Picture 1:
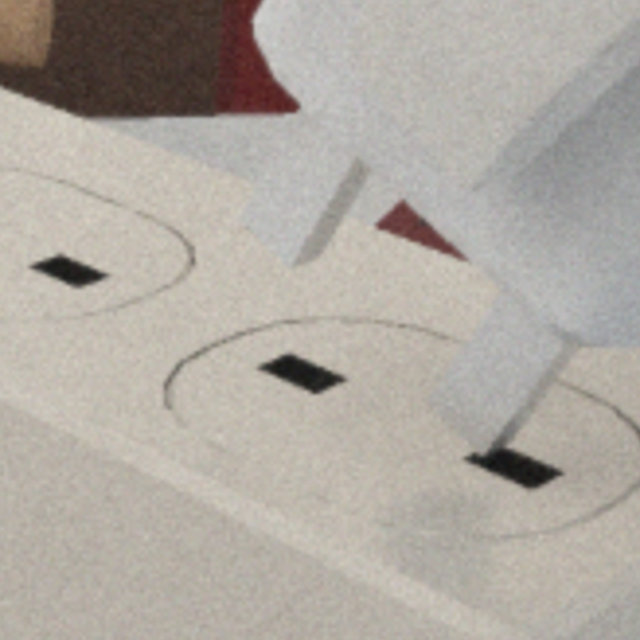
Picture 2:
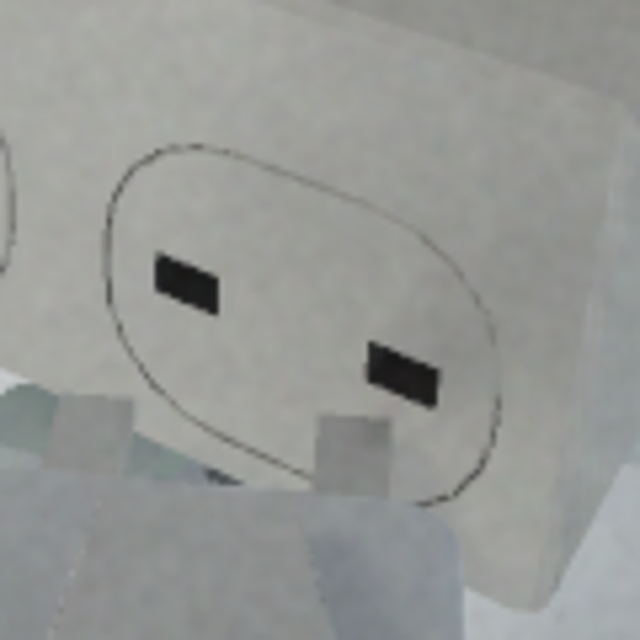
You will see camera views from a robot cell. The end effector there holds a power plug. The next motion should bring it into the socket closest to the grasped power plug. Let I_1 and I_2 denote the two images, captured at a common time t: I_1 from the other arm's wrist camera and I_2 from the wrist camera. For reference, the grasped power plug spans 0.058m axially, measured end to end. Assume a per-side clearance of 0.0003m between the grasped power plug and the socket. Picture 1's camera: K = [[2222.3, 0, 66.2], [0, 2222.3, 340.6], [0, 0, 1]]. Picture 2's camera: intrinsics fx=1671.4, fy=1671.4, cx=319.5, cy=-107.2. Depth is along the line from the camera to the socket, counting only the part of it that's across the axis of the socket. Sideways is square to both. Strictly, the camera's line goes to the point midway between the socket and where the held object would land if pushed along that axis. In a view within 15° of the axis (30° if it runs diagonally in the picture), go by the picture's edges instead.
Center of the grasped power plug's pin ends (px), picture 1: (368, 332)
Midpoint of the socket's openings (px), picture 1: (403, 417)
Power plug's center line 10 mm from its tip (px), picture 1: (426, 242)
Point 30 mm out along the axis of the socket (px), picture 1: (442, 71)
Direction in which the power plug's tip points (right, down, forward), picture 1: [-0.36, 0.69, 0.62]
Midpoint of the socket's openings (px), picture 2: (291, 328)
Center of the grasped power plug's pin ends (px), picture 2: (226, 420)
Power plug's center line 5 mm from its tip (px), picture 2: (219, 460)
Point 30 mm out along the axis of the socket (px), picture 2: (95, 549)
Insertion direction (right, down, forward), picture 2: [0.47, -0.34, 0.81]
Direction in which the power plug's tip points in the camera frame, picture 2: [0.05, -0.38, 0.92]
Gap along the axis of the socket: 8.8 mm
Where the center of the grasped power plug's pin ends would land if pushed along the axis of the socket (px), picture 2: (276, 363)
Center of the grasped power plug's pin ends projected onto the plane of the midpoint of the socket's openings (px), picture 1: (359, 429)

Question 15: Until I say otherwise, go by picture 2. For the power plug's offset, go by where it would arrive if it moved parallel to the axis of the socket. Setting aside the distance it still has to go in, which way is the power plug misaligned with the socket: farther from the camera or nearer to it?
Farther

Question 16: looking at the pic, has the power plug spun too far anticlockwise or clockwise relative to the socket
anticlockwise

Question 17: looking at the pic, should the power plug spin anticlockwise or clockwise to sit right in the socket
clockwise

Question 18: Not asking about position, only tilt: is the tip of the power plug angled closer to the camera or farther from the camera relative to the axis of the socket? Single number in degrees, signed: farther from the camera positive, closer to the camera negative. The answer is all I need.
+14

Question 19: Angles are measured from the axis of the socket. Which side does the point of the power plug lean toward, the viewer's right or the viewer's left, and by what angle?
The viewer's left, 21°

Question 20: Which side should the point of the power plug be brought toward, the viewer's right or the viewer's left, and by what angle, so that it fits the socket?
The viewer's right, 21°
